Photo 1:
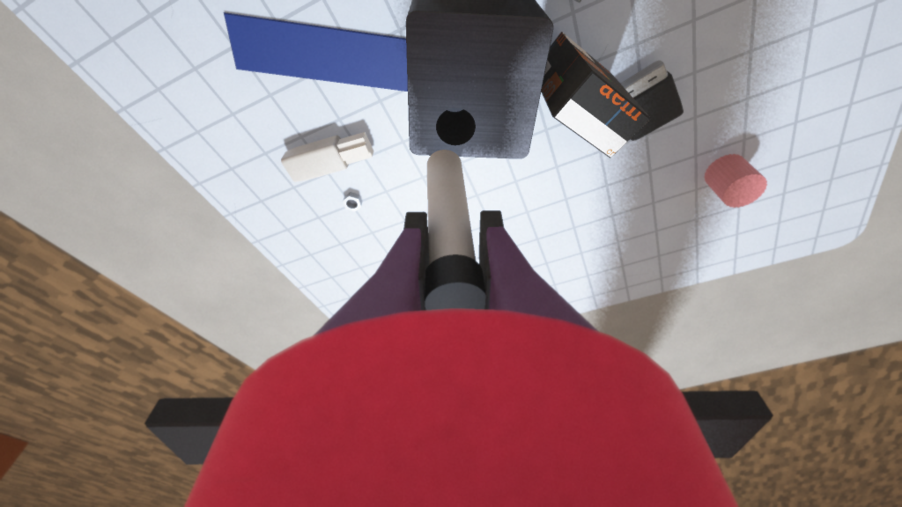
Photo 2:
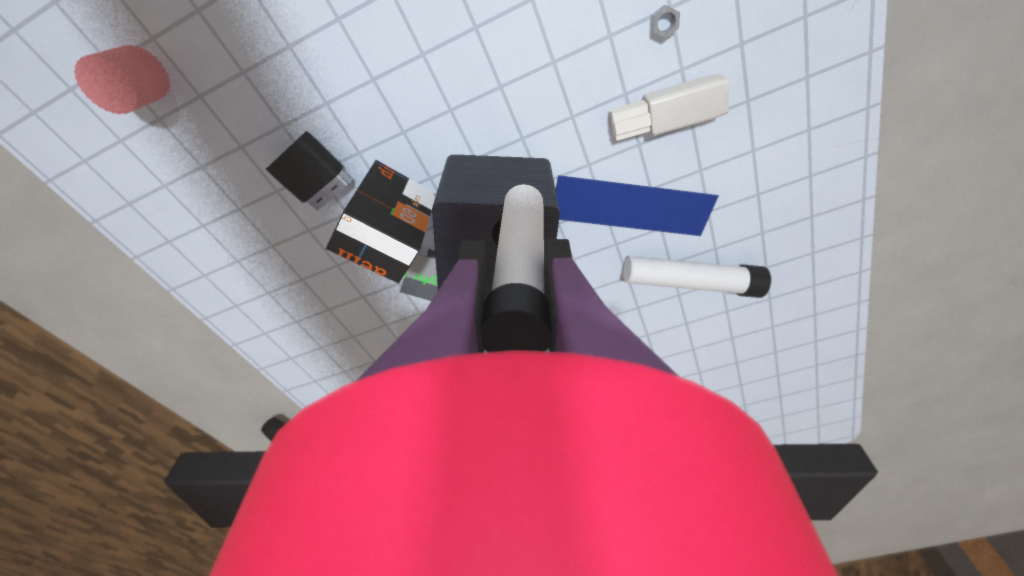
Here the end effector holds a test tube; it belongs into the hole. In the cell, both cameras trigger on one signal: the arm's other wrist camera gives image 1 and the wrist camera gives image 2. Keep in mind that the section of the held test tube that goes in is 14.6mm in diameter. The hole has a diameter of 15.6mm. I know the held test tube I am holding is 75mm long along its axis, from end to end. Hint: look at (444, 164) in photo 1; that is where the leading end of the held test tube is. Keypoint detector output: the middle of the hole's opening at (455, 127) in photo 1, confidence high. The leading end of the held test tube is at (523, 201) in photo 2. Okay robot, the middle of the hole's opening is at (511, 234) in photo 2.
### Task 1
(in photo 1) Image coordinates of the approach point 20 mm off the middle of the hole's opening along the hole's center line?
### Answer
(456, 152)

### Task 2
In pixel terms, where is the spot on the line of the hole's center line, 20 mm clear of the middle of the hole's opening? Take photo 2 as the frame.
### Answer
(511, 262)

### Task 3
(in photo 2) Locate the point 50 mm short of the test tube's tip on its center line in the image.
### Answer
(518, 278)

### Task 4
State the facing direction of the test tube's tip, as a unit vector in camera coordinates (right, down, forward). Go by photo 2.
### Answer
[0.05, -0.60, 0.80]

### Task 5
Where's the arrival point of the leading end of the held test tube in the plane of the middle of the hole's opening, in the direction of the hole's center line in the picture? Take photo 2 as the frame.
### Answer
(523, 199)

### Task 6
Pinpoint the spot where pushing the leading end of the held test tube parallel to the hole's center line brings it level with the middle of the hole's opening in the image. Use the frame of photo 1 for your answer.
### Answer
(444, 161)

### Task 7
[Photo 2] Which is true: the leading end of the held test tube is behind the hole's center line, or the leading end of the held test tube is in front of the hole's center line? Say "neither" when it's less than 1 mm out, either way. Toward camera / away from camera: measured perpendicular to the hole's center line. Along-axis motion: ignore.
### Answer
In front

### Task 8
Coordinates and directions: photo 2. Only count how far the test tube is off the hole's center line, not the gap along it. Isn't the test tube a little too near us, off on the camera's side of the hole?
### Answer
Yes

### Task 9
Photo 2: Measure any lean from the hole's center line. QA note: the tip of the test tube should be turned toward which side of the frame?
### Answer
Left

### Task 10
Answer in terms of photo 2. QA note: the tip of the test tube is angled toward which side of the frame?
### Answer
Right

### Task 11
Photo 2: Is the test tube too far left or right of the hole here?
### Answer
right
